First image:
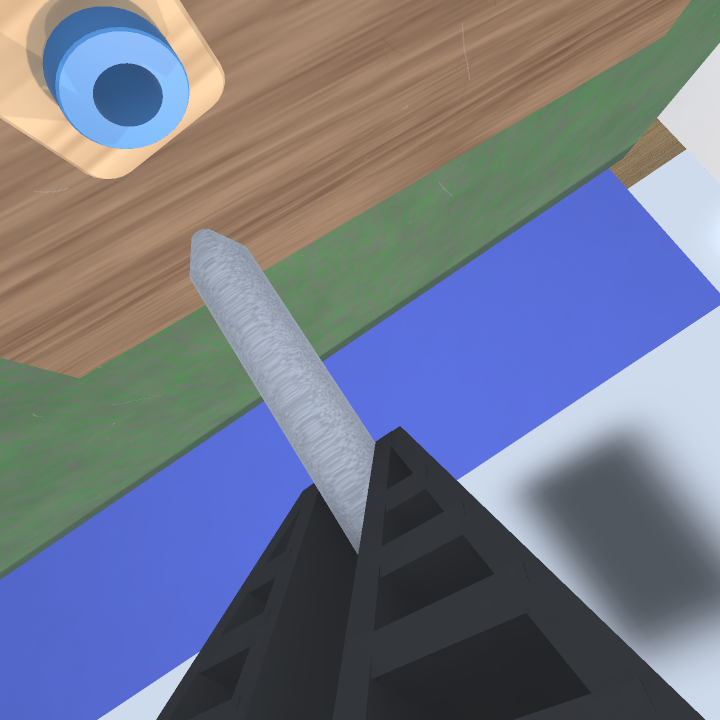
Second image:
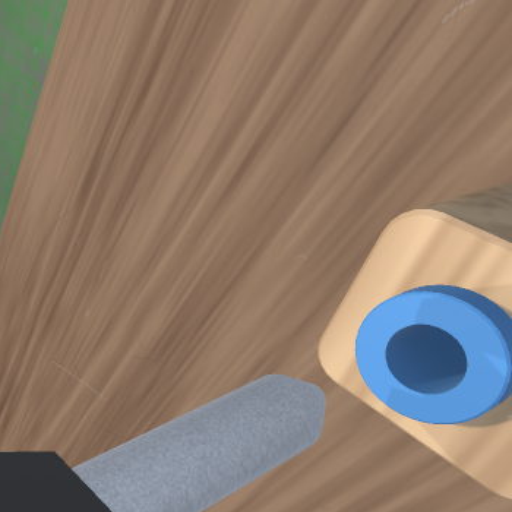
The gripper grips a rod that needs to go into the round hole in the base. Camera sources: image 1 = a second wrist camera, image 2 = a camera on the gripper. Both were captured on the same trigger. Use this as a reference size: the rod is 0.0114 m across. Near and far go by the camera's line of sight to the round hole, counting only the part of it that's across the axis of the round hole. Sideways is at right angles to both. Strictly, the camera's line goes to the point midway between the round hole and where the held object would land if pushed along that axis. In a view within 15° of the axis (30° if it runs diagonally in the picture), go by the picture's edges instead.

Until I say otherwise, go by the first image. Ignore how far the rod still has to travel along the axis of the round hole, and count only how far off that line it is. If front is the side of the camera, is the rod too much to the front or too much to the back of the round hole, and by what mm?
Too much to the back, 2.2 mm.
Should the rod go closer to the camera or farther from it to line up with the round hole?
Closer
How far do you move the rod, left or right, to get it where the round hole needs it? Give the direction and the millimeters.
2.4 mm right
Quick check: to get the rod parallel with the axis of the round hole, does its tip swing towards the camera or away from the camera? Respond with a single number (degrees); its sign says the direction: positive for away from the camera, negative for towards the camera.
-1.3
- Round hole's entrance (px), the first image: [129, 97]
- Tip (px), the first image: [202, 237]
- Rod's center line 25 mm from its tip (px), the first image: [273, 348]
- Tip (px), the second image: [312, 396]
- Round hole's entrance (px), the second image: [424, 359]
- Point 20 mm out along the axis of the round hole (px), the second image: [357, 393]
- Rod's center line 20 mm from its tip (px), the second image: [222, 445]
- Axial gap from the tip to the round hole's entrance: 31.7 mm
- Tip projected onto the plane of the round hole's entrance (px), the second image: [424, 341]
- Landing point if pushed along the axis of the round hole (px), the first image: [123, 112]
